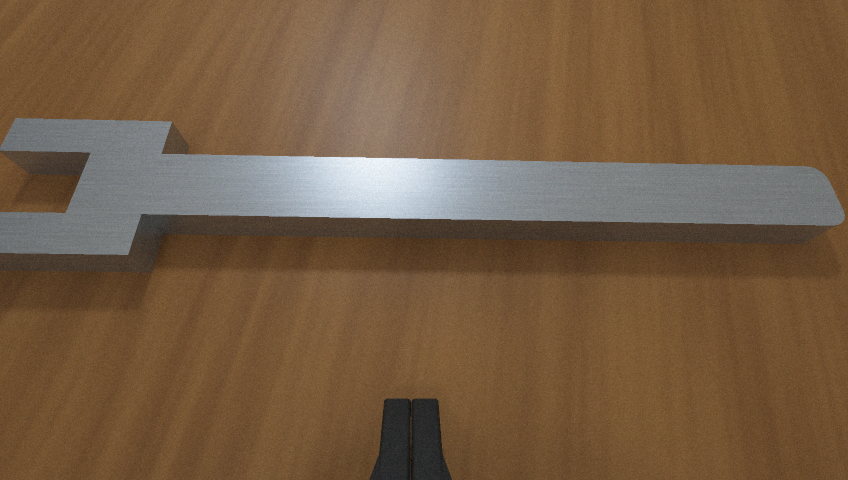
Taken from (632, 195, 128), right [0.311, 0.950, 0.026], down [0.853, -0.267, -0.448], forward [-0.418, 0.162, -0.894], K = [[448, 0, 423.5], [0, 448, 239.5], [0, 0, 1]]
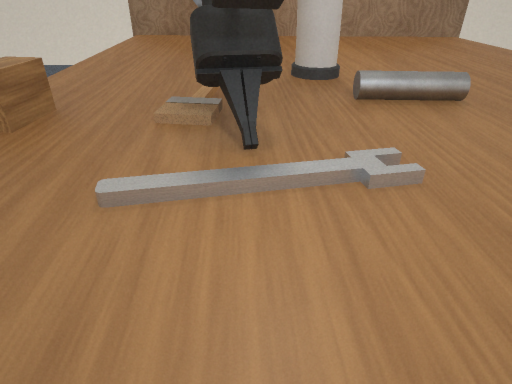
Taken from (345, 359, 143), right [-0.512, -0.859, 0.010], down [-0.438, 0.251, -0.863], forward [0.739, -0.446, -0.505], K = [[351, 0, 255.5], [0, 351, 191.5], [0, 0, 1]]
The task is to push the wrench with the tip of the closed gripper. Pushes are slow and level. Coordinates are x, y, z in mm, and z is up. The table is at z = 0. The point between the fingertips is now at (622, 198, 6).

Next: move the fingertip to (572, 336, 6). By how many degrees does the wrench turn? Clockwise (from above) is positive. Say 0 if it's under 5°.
-12

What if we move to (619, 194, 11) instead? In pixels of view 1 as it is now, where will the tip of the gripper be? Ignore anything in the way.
(390, 407)
